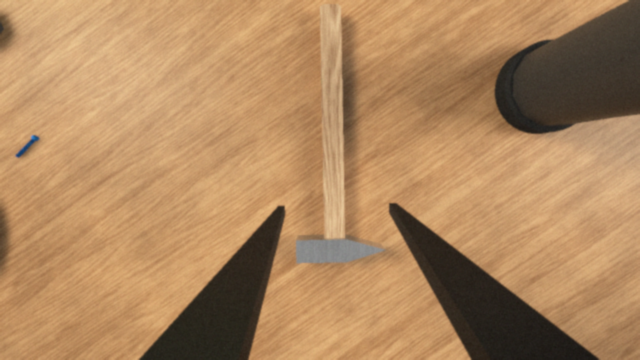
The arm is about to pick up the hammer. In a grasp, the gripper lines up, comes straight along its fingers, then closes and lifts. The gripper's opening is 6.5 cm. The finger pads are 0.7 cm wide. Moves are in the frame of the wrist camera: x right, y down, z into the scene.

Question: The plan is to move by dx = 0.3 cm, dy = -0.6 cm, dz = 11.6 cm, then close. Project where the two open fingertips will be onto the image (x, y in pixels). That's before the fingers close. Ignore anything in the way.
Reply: (301, 192) and (364, 190)

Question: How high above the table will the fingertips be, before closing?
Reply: 0.7 cm

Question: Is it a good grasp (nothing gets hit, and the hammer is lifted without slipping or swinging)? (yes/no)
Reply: yes
